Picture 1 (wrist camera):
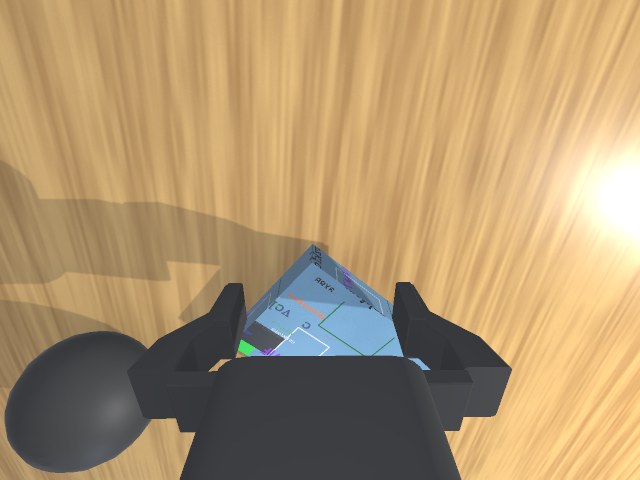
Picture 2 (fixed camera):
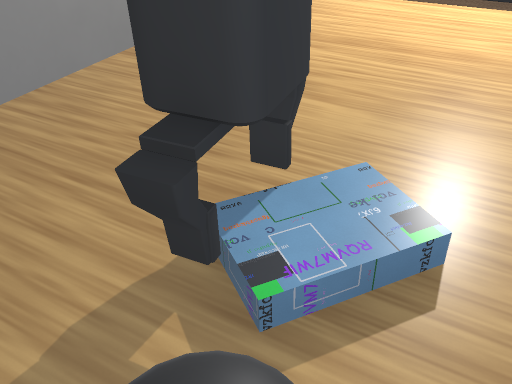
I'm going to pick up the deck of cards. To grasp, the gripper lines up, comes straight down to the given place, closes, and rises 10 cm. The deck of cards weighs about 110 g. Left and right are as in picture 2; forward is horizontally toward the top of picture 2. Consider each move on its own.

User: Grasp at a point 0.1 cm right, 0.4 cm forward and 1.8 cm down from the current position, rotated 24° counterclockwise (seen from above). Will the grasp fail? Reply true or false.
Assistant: true

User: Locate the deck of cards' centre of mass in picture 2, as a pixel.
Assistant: [320, 234]

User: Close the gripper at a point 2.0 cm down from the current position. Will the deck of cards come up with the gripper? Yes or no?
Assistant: No
